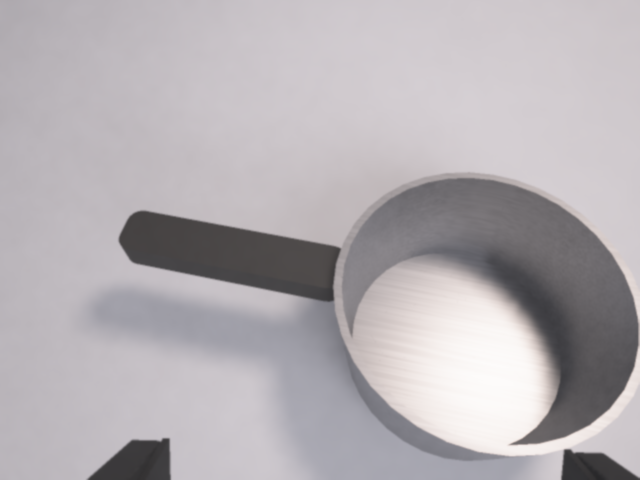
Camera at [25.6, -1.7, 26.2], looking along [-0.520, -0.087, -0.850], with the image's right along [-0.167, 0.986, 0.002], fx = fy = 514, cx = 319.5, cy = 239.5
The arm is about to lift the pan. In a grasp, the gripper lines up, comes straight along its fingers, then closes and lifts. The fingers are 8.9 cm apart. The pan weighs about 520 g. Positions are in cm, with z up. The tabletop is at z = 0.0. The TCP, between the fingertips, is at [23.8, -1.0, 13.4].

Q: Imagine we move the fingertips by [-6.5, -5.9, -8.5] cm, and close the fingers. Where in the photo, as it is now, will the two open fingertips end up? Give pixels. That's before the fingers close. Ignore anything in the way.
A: [137, 318] and [336, 323]

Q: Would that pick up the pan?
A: No
